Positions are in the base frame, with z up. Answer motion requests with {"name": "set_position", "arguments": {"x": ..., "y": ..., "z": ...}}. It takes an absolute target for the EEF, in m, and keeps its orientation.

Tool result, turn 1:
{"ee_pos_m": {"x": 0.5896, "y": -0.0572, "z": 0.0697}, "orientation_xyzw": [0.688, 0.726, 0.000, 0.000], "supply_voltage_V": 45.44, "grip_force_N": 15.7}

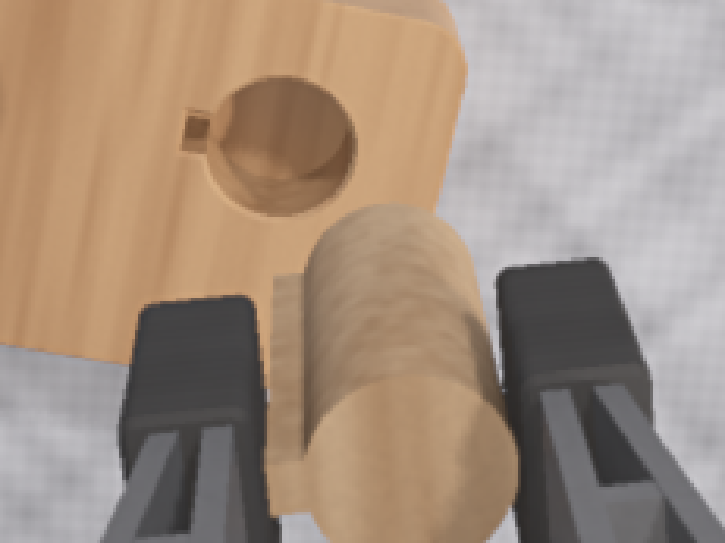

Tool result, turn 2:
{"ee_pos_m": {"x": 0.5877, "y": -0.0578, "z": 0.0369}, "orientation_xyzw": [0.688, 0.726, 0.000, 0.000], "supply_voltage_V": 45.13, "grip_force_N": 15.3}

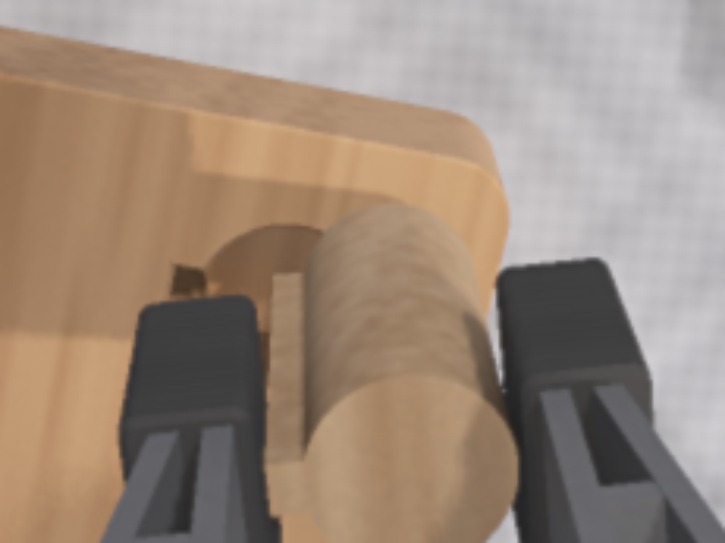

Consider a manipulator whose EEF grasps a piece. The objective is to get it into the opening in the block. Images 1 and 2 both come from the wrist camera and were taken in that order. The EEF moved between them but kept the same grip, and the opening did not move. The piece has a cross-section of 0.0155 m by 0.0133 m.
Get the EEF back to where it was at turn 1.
{"name": "set_position", "arguments": {"x": 0.5896, "y": -0.0572, "z": 0.0697}}
